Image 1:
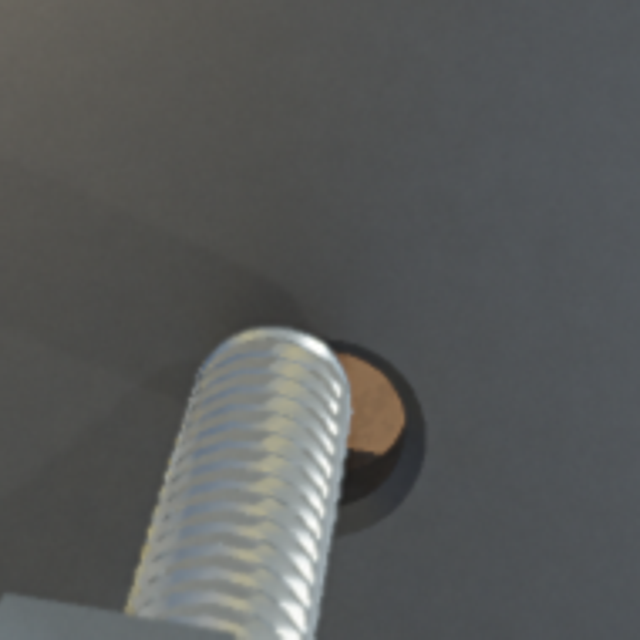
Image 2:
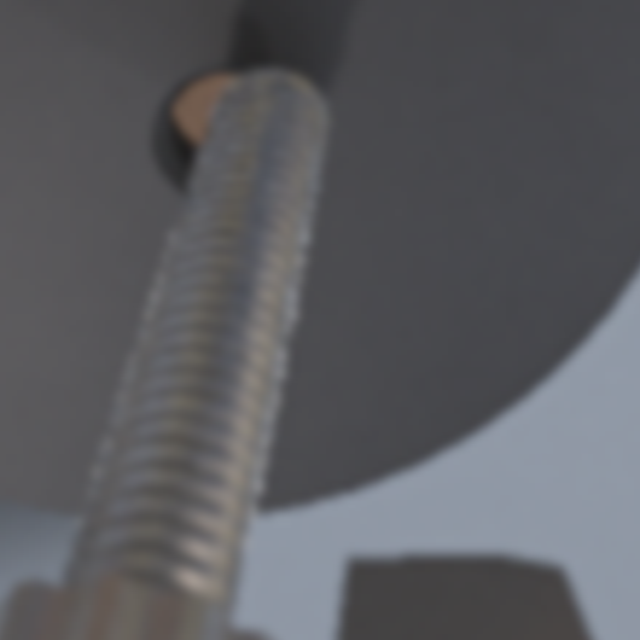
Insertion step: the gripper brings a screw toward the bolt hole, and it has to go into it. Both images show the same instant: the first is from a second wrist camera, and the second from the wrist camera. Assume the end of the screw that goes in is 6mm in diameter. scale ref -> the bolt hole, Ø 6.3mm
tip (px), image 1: x=273, y=395
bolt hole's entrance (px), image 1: x=323, y=439
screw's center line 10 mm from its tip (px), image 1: x=237, y=548
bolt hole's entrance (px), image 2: x=228, y=137
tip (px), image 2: x=271, y=118
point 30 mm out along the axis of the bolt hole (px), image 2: x=200, y=584
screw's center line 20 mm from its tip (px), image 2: x=202, y=384
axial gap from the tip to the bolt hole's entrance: 2.3 mm
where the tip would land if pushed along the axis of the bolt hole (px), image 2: x=271, y=96
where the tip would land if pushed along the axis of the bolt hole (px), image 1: x=279, y=371

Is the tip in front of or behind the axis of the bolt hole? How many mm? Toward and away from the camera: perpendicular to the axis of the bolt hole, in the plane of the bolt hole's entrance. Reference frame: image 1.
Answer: 2.3 mm in front

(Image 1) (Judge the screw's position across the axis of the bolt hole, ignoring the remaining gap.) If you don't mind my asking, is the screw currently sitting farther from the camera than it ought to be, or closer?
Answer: closer

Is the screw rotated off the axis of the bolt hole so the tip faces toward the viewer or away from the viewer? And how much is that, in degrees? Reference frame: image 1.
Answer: 7.1° toward

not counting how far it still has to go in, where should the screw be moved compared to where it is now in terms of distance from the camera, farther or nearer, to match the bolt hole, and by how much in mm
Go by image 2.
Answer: farther, 2.3 mm

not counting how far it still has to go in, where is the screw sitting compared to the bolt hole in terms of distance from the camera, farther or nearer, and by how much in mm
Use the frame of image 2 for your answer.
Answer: nearer, 2.3 mm
